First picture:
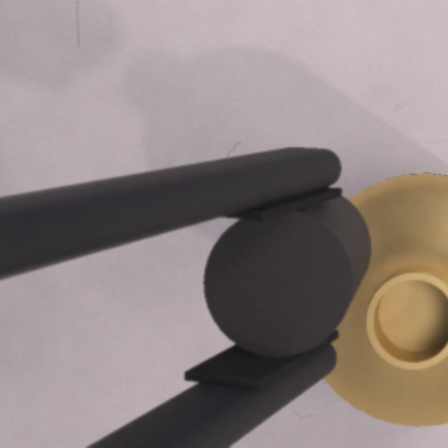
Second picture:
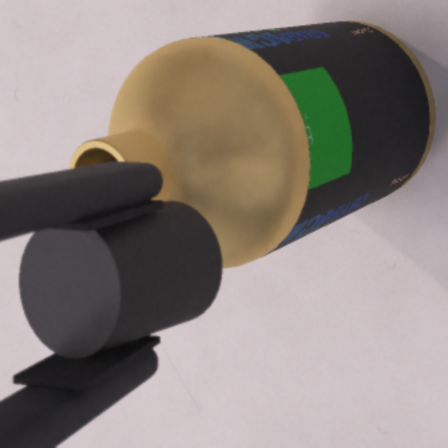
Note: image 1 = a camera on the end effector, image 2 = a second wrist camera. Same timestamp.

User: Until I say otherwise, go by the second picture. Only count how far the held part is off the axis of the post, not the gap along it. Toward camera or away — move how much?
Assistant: 12.9 mm away from the camera.

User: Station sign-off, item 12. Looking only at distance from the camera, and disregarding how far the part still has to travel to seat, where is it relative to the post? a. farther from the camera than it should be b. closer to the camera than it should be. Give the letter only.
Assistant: b

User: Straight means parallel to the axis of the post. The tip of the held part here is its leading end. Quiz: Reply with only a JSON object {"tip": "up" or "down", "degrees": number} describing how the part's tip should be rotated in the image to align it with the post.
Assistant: {"tip": "up", "degrees": 6}

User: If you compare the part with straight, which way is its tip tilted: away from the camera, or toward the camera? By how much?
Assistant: Away from the camera, 3 degrees

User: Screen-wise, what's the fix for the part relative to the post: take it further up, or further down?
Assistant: Take it further up on the screen.
